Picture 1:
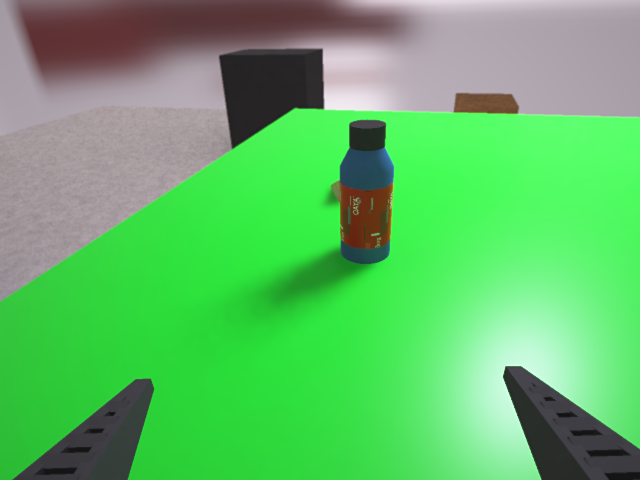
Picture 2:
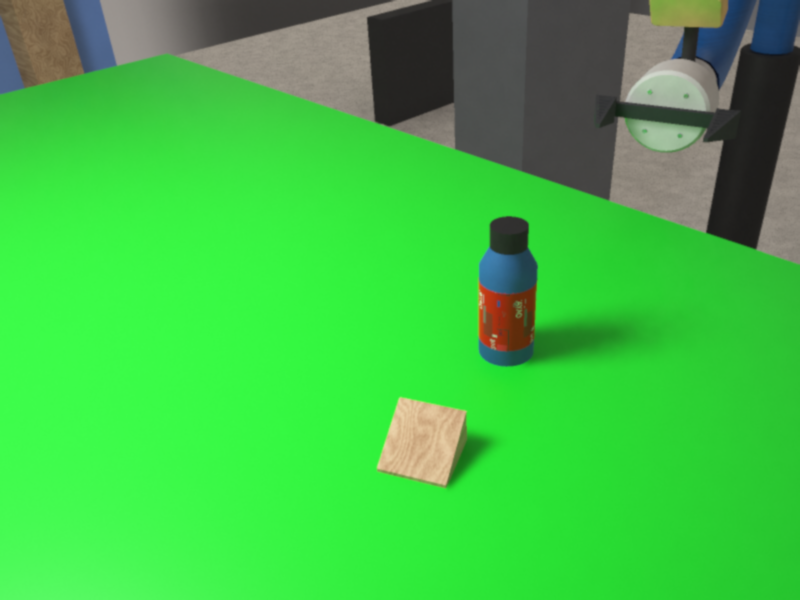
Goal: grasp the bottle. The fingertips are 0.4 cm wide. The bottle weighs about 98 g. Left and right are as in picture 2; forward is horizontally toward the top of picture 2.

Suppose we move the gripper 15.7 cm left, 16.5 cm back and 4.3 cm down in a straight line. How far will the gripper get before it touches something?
All the way
